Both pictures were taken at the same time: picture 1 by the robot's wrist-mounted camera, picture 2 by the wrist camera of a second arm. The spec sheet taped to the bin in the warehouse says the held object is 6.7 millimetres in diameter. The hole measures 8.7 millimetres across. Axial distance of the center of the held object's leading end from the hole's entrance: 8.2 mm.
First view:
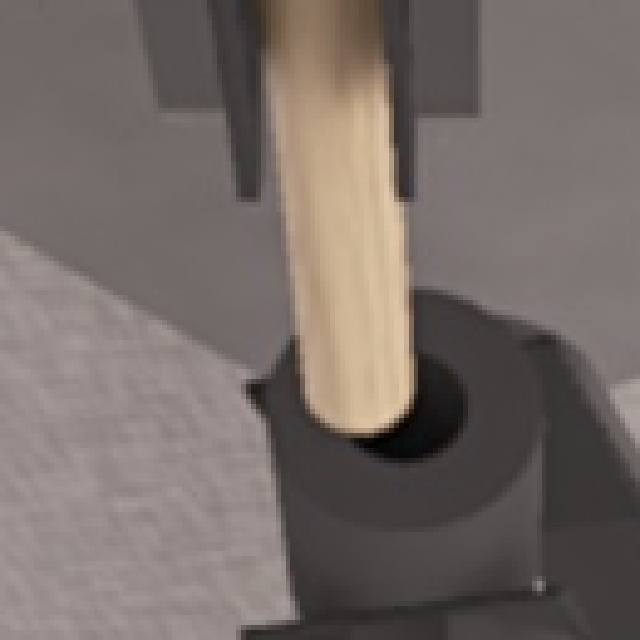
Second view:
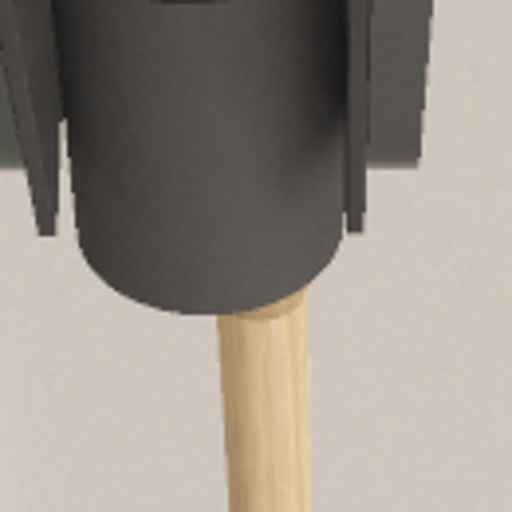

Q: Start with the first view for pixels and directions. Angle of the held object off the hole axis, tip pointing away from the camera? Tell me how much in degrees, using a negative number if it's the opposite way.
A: 1
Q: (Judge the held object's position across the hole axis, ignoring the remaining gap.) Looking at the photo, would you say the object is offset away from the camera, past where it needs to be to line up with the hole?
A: No
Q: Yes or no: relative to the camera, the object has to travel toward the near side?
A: No
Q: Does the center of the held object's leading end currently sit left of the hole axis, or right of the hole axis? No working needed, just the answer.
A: Left
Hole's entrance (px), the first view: (404, 407)
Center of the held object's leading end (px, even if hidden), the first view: (359, 391)
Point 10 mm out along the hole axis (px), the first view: (399, 331)
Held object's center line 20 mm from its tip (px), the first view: (344, 225)
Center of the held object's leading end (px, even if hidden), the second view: (260, 280)
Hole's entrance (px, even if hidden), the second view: (210, 222)
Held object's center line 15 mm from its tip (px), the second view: (266, 420)
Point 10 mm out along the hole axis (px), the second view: (215, 324)
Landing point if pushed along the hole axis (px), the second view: (257, 196)
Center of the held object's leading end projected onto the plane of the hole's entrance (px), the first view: (364, 451)
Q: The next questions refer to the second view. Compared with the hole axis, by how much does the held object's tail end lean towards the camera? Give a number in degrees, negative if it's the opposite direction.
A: 0
